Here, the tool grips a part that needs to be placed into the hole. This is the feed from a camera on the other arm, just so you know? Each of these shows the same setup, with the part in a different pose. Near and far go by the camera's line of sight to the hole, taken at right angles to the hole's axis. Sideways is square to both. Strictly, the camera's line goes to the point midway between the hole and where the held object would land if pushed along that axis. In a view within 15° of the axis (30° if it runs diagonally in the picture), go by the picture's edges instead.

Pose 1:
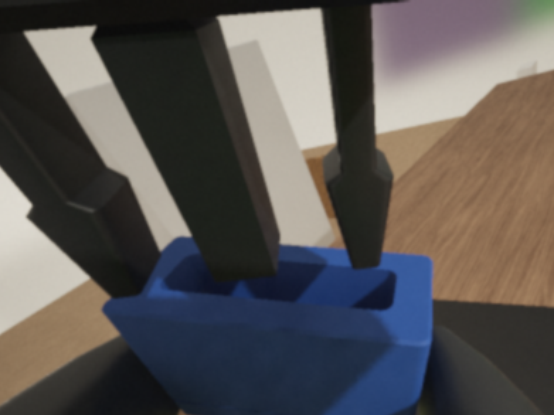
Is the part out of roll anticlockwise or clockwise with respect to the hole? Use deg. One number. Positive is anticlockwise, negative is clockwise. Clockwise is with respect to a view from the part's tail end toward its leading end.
15
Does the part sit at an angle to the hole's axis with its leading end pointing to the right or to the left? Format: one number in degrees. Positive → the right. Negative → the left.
3
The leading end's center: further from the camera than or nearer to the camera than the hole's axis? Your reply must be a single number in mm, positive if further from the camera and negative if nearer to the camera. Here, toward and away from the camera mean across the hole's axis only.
-5.1
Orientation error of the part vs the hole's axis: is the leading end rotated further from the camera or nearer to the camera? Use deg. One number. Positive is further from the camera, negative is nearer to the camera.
0
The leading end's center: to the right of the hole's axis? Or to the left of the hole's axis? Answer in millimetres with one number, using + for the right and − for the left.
-2.6
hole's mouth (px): [280, 279]
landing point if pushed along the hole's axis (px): [266, 307]
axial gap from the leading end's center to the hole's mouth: 6.7 mm

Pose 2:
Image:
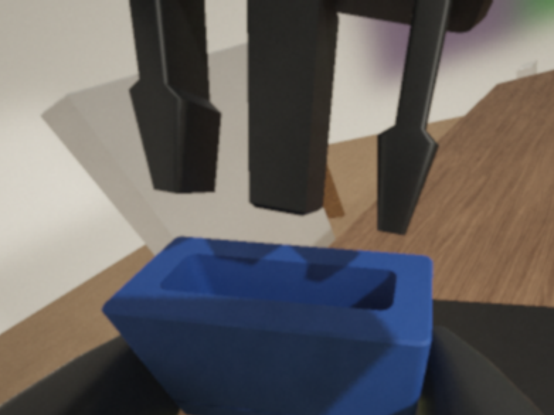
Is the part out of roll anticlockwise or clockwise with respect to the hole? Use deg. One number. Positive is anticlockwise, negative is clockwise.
0
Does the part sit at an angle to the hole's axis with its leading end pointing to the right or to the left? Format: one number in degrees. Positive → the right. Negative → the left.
-14
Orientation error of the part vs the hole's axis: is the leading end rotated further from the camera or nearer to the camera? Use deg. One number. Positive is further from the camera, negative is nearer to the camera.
-17
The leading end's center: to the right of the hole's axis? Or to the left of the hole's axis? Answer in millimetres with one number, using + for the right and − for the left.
2.8
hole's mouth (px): [280, 279]
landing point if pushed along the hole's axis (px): [301, 278]
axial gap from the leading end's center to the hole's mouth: 9.6 mm

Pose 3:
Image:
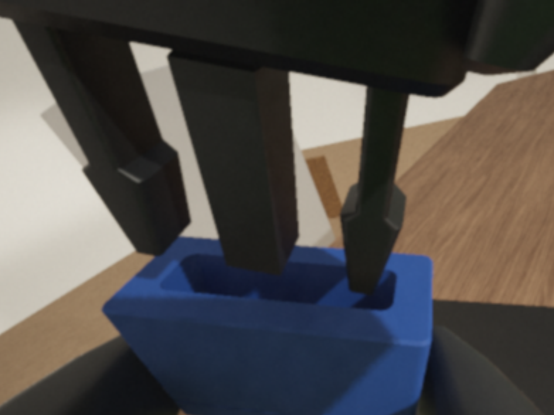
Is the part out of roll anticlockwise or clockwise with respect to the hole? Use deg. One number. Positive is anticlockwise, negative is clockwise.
0
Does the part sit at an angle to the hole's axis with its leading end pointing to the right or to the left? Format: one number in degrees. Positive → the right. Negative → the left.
-5
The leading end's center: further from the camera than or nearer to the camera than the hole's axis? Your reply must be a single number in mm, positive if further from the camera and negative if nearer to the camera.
-2.0
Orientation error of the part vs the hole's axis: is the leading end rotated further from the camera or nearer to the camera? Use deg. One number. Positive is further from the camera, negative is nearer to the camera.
6
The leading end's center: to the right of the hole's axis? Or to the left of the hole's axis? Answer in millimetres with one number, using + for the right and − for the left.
-1.0
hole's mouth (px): [280, 279]
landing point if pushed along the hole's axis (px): [275, 289]
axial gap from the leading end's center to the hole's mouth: 5.4 mm

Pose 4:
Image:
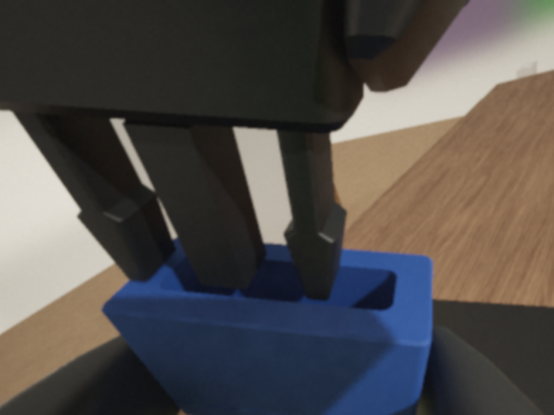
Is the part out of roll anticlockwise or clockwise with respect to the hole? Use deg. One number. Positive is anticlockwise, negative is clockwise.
0
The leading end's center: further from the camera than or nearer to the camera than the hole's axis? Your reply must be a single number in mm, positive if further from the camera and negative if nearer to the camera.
3.2
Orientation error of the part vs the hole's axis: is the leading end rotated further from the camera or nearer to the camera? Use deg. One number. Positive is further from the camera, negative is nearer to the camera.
3
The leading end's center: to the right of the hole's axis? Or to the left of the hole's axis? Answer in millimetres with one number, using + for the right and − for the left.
-5.2
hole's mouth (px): [280, 279]
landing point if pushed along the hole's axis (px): [237, 275]
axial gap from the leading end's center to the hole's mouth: 0.6 mm

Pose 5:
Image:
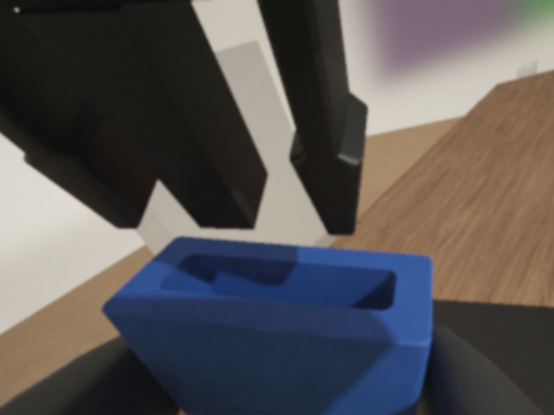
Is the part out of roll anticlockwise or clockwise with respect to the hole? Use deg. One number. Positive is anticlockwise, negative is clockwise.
2
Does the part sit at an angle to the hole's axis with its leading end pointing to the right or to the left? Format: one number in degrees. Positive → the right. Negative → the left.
12
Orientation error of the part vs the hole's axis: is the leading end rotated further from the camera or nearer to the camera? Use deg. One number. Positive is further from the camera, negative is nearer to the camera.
20
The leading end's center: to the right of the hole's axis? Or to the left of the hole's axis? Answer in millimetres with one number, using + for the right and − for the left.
-2.6
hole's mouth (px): [280, 279]
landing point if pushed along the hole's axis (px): [260, 280]
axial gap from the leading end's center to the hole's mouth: 10.5 mm

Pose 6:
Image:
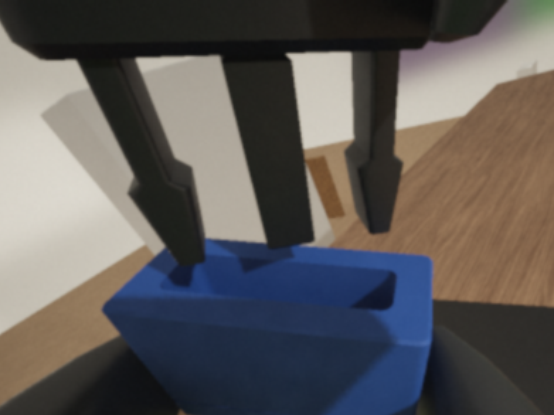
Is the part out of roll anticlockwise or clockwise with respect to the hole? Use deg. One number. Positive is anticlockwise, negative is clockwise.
27
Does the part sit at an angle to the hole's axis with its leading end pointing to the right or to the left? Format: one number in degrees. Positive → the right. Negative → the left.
0
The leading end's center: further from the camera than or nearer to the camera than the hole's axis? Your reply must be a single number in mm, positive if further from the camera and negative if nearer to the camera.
4.2
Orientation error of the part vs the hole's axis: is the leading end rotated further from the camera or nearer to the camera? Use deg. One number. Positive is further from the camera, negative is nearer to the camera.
0
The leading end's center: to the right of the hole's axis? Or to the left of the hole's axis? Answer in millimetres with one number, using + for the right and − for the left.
2.3
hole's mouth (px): [280, 279]
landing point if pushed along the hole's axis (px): [293, 260]
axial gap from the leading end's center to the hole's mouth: 4.2 mm

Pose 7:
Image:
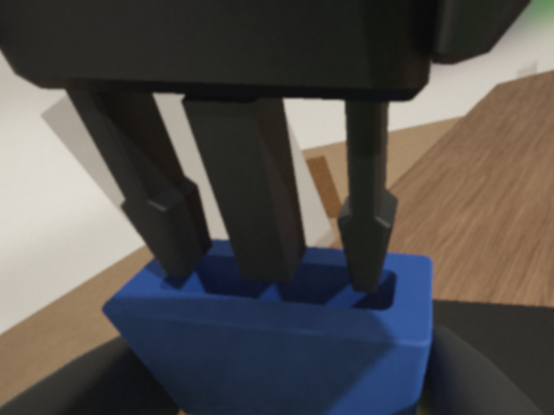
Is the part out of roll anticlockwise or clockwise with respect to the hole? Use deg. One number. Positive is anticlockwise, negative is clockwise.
0
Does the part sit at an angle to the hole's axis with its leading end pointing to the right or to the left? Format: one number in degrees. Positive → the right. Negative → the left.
0
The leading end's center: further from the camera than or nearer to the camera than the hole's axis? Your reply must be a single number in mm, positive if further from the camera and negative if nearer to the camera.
0.0
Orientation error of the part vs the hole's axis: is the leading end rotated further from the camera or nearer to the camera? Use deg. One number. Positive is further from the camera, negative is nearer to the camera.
0
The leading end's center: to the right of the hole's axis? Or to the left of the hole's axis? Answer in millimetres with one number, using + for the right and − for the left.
0.0
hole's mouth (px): [280, 279]
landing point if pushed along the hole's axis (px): [280, 279]
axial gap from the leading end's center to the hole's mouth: 2.1 mm

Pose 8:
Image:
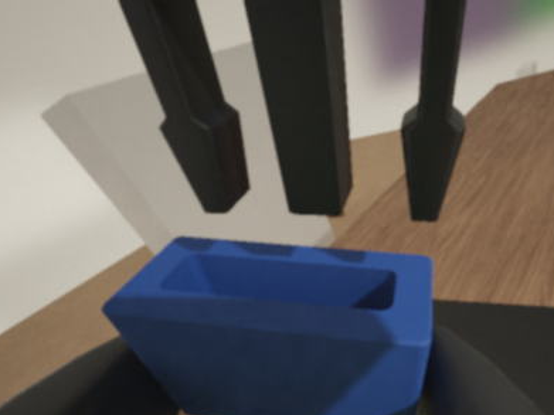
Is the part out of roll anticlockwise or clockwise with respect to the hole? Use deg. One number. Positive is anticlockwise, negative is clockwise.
0
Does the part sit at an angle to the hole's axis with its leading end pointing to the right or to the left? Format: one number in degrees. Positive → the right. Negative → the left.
2
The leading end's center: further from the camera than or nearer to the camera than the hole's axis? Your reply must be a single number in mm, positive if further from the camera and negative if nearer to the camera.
1.2
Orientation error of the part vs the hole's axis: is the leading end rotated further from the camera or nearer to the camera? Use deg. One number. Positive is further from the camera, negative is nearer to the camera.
-1
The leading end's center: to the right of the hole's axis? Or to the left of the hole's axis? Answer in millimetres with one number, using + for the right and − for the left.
7.0
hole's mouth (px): [280, 279]
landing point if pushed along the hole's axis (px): [330, 268]
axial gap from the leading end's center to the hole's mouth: 9.3 mm
